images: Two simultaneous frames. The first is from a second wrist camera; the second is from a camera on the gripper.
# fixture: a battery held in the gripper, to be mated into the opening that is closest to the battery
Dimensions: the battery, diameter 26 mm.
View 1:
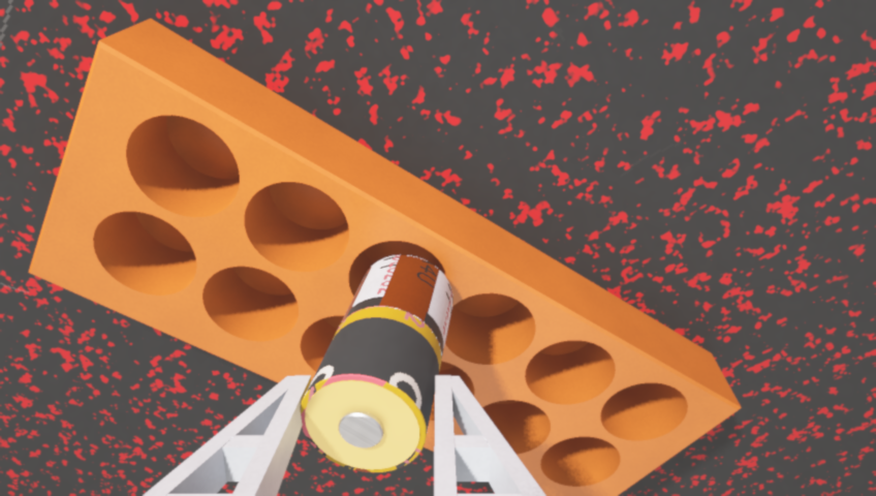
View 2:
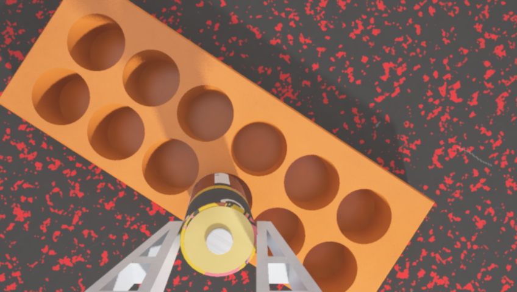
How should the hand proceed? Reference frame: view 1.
Swing the battery's back end 6.8° right and 4.9° to the far side, pivoting on its tip. Move the battery 3.0 mm left and 1.4 mm to the near side. Then guide it straight in.
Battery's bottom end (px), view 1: (406, 295)
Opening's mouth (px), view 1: (397, 282)
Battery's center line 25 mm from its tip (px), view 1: (388, 350)
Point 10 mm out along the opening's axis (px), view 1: (394, 304)
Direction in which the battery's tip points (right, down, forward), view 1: [0.13, -0.45, 0.88]
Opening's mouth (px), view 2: (224, 201)
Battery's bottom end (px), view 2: (218, 198)
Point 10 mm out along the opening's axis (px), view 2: (222, 205)
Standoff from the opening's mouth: 3.6 mm
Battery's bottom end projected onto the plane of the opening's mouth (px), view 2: (218, 197)
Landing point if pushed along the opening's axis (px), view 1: (407, 287)
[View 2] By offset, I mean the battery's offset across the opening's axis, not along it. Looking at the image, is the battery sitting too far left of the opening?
Yes
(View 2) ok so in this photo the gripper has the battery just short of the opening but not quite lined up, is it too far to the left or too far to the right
too far to the left
